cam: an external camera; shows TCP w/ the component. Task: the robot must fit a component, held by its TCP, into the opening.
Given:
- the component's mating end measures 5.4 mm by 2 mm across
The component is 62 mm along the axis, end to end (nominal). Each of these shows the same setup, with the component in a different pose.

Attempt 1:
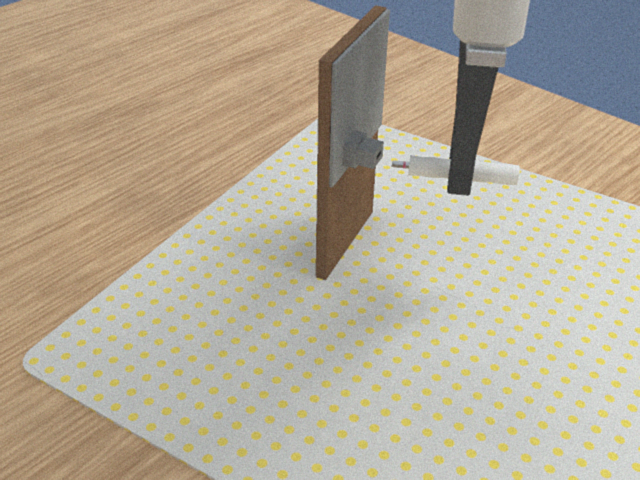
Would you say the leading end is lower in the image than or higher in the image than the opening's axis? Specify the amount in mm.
2 mm lower
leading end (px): (392, 163)
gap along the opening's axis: 7 mm

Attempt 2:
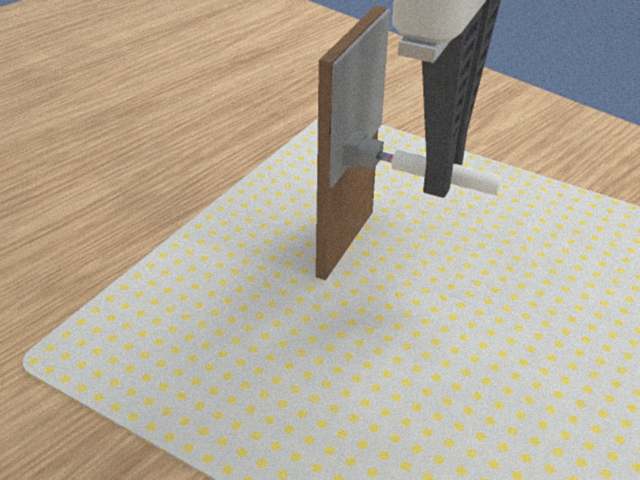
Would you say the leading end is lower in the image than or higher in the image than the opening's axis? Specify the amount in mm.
0 mm
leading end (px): (378, 155)
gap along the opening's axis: 0 mm

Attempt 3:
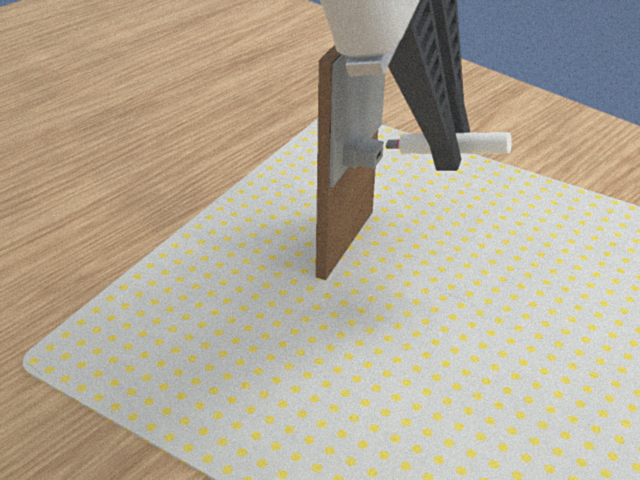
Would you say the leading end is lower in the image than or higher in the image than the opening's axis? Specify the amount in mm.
6 mm higher
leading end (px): (386, 144)
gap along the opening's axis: 1 mm

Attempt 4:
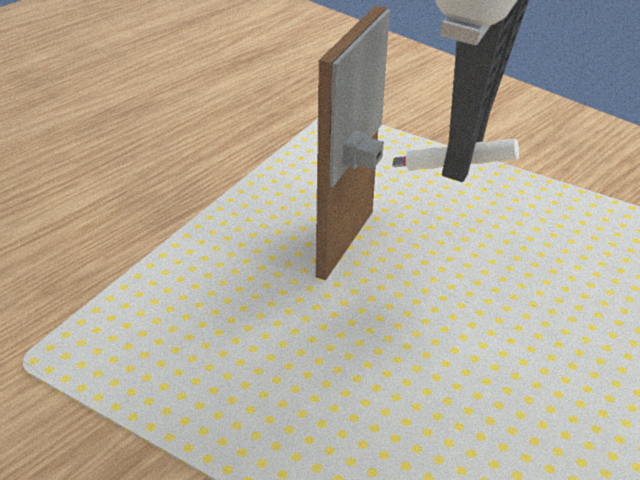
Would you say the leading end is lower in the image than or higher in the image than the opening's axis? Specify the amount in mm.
2 mm lower
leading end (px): (393, 162)
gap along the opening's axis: 7 mm

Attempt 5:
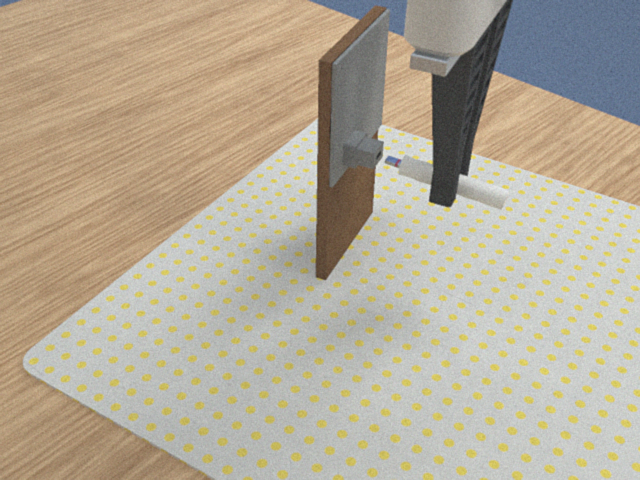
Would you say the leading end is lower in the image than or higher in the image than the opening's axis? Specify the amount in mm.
1 mm lower
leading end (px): (386, 159)
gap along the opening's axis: 5 mm

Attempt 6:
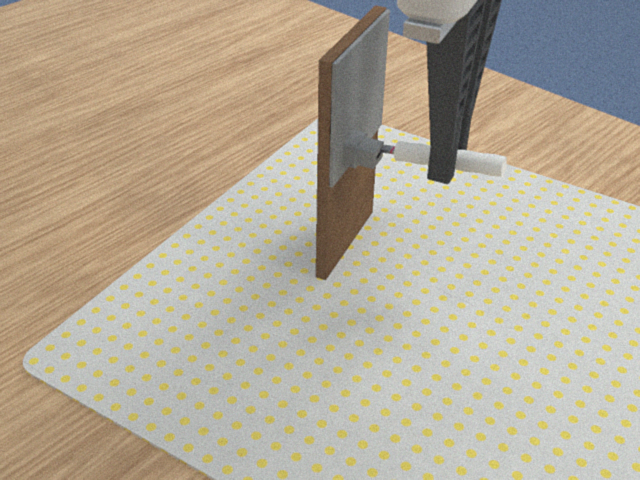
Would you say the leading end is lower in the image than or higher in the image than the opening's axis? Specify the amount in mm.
4 mm higher
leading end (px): (381, 148)
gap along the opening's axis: 0 mm

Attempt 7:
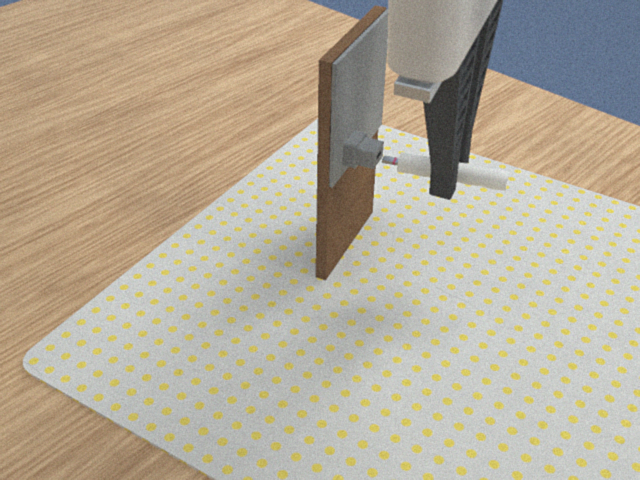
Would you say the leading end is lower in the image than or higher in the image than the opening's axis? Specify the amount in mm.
1 mm lower
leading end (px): (382, 159)
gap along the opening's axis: 2 mm

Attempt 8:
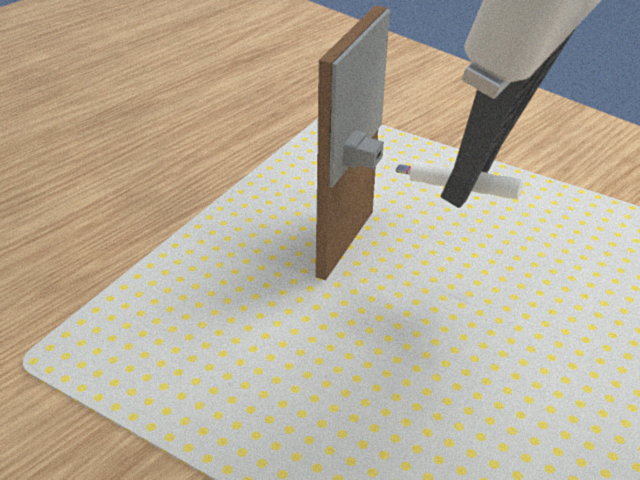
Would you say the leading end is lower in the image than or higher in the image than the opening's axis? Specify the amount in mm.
4 mm lower
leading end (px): (397, 168)
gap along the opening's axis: 10 mm
